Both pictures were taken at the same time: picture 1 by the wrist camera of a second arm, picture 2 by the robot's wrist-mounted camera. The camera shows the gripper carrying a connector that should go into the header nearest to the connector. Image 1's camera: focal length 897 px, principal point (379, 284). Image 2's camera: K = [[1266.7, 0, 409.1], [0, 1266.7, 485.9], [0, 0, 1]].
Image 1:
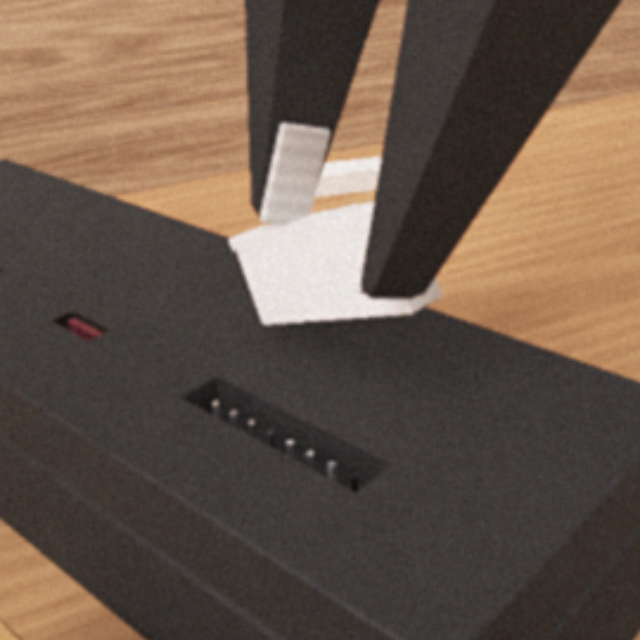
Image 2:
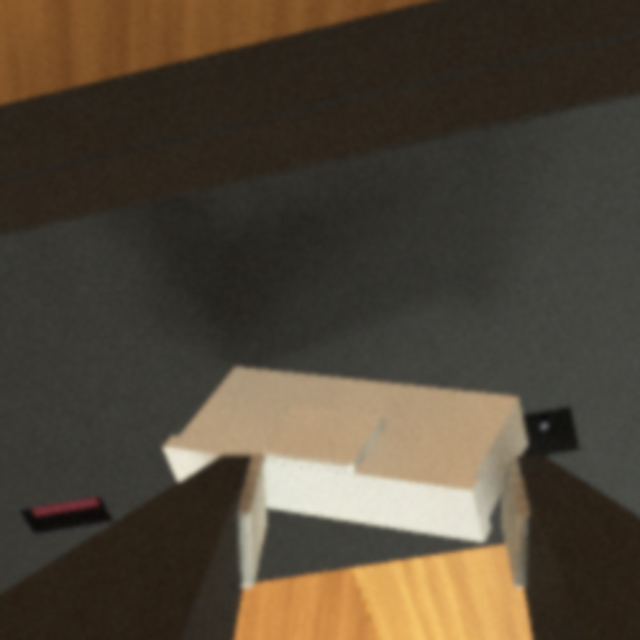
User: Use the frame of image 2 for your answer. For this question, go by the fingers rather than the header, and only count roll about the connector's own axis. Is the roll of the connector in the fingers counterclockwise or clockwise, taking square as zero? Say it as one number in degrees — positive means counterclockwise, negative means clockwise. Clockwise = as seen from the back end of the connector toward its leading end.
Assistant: 14

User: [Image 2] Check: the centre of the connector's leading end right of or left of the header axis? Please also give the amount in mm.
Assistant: Left, 7.4 mm

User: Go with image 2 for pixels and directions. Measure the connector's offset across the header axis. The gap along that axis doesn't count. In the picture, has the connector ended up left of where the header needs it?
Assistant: Yes

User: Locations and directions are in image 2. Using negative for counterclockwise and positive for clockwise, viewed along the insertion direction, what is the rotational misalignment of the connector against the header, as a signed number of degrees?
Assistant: +3°

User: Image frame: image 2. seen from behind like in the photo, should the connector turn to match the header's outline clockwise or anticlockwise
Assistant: anticlockwise

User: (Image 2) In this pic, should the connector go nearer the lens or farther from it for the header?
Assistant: Farther

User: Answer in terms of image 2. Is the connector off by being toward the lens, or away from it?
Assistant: Toward the lens, 16.5 mm.

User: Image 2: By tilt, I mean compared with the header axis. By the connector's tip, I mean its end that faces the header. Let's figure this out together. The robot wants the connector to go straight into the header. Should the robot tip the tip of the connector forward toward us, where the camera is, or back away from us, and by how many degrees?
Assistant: Back away from us, 6 degrees.

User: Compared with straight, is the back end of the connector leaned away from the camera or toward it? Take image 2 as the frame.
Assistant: Away from the camera

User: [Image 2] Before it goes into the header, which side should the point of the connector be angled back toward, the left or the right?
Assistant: It should be angled back toward the left.

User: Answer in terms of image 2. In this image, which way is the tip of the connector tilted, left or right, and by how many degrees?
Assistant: Right, 21 degrees

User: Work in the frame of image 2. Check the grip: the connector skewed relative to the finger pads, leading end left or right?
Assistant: Right
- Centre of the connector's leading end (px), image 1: (345, 312)
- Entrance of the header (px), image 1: (279, 428)
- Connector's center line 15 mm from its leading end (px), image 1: (315, 221)
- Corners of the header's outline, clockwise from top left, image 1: (179, 397), (216, 376), (392, 464), (356, 492)
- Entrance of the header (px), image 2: (433, 452)
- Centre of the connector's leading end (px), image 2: (376, 402)
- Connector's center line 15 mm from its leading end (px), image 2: (319, 488)
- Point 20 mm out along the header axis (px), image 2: (430, 561)
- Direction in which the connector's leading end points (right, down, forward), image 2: [0.40, -0.67, 0.63]
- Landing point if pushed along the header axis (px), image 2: (381, 346)
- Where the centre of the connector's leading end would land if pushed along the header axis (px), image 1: (350, 371)
